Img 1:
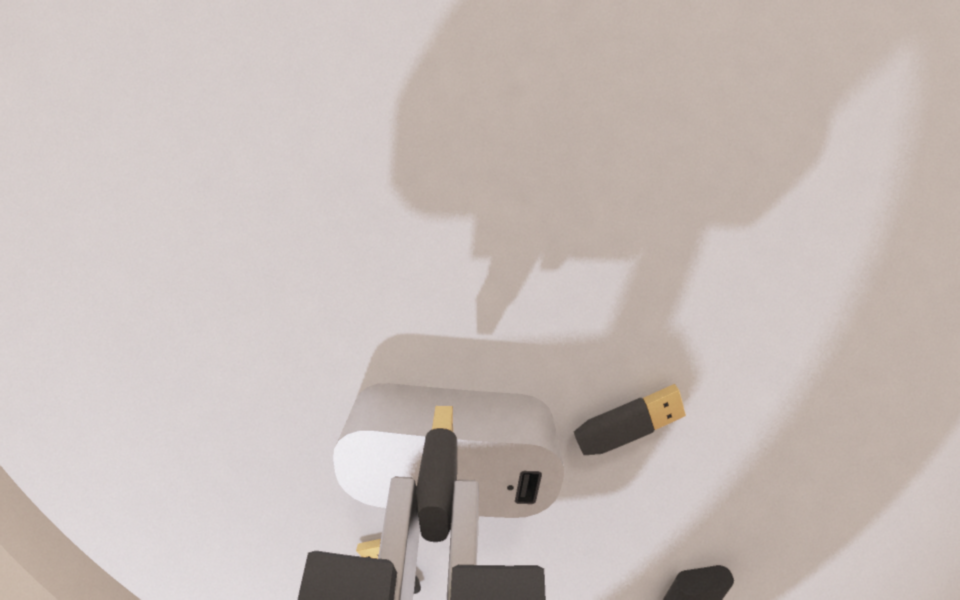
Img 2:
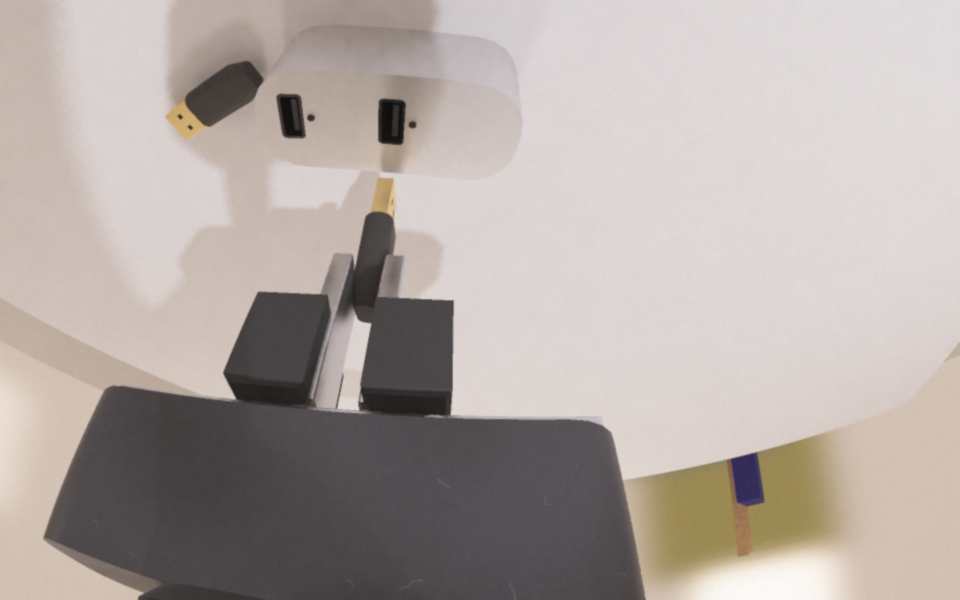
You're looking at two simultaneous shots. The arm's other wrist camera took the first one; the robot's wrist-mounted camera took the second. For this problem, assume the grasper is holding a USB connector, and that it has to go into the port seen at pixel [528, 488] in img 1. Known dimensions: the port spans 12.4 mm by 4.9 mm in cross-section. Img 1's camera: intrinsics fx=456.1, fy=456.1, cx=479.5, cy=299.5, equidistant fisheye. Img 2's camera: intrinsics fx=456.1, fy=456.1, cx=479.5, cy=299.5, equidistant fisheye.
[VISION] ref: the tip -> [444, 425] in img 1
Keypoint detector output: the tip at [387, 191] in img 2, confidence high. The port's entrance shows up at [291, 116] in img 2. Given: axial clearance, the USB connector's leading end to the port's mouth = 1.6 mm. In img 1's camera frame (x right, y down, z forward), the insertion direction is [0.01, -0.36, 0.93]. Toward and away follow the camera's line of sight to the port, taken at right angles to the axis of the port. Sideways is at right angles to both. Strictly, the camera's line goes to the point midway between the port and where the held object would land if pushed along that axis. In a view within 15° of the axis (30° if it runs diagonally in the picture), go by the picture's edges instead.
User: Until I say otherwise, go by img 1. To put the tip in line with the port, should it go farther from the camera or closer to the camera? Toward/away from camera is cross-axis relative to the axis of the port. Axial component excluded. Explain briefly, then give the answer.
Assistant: Img 1: tip at [444, 425], port at [528, 488]
Img 2: tip at [387, 191], port at [291, 116]
Let g be the gap along the axis, d the offset away from img 1's camera, and s the offset to the right in img 1
s ≈ -22.9 mm
In img 1 it looks -18.4 mm out along the axis: 0.71 g + 0.7 d + 0.08 s = -18.4
In img 2 it looks 7.3 mm out along the axis: 0.65 g - 0.63 d + 0.42 s = 7.3
Solving: g = 1.6 mm, d = -25.2 mm
Answer: farther

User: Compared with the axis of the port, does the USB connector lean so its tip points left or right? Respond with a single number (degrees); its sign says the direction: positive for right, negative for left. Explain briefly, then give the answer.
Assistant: Tip at [444, 425]
30 mm back along its center line: [436, 500]
If it were straight, that would be at [434, 509]
The difference has a component of 3.2 px right
At about 4.83 px/mm, that's 3.2 / 4.83 = 0.7 mm
Its tail end leans asin(0.7 / 30) = 1° that way, so its tip points left
Answer: -1

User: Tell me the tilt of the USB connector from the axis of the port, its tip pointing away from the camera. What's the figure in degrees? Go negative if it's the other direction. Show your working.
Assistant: Tip at [444, 425]
30 mm back along its center line: [436, 500]
If it were straight, that would be at [434, 509]
The difference has a component of 8.8 px closer to the camera
At about 3.24 px/mm, that's 8.8 / 3.24 = 2.7 mm
Its tail end leans asin(2.7 / 30) = 5° that way, so its tip points farther from the camera
Answer: 5

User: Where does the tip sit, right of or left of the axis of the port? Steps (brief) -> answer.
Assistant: Tip at [444, 425], port at [528, 488]
Gap along the axis ≈ 1.6 mm
Pushed straight in, it lands at [445, 421]
Its miss has a component of 82.6 px left
Scale that way ≈ 3.61 px/mm
Offset = 82.6 / 3.61 = 22.9 mm
Answer: left

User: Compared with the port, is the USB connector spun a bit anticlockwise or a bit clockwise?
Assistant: anticlockwise

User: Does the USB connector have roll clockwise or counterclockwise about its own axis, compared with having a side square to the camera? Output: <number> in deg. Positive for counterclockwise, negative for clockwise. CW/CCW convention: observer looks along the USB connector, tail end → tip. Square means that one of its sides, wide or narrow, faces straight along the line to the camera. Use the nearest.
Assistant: 7

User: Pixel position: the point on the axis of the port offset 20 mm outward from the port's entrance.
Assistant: [533, 539]

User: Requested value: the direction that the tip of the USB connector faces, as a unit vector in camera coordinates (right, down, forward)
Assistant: [-0.01, -0.28, 0.96]

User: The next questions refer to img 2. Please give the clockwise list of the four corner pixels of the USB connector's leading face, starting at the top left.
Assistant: [377, 176], [394, 177], [396, 205], [381, 204]

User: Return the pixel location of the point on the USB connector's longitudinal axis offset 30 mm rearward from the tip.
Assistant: [370, 287]

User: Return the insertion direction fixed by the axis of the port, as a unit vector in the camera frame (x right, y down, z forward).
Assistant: [0.01, -0.85, 0.52]

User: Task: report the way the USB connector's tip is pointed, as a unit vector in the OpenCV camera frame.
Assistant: [0.03, -0.89, 0.45]

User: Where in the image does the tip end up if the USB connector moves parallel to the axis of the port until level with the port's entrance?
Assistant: [388, 187]
